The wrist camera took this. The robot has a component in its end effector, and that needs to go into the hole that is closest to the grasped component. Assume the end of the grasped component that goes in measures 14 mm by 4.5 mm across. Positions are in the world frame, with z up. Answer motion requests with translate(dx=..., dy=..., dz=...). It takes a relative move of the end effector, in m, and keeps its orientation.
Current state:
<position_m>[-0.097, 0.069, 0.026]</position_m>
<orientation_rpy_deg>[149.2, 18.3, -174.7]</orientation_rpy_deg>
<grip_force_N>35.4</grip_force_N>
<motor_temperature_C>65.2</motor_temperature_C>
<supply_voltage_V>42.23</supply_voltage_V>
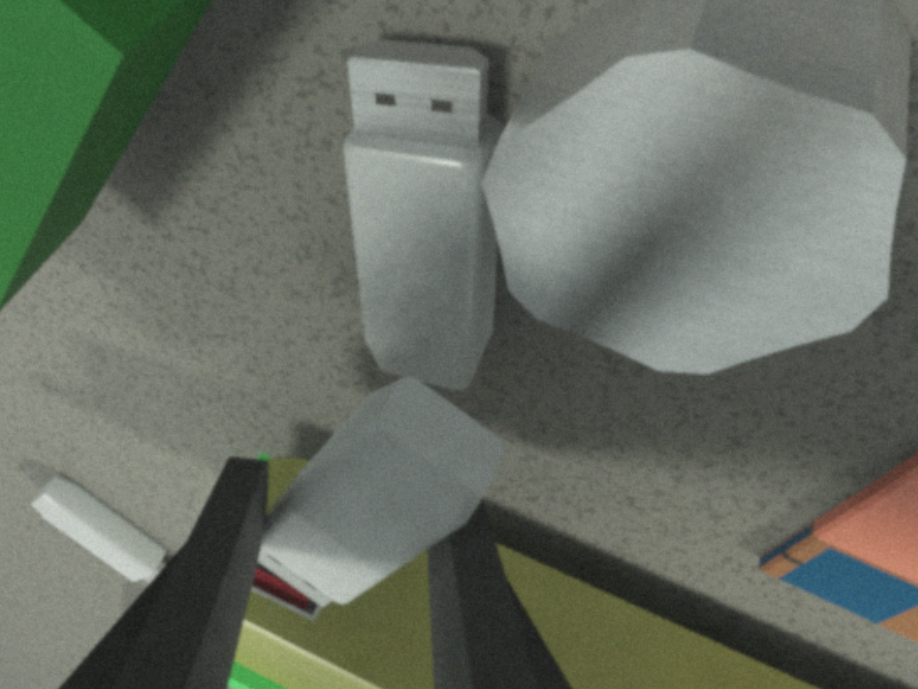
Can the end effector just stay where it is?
translate(dx=0.000, dy=0.000, dz=0.000)
